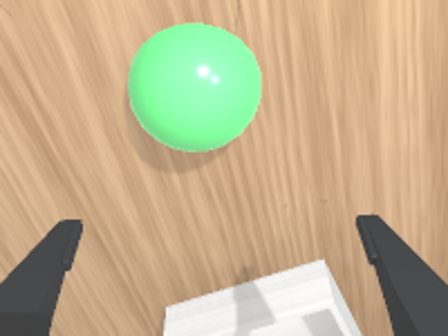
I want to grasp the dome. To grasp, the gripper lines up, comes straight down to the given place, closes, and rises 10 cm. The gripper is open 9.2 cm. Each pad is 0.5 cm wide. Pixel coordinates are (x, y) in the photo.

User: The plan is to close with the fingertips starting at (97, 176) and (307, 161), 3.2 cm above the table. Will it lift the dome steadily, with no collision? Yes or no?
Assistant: No
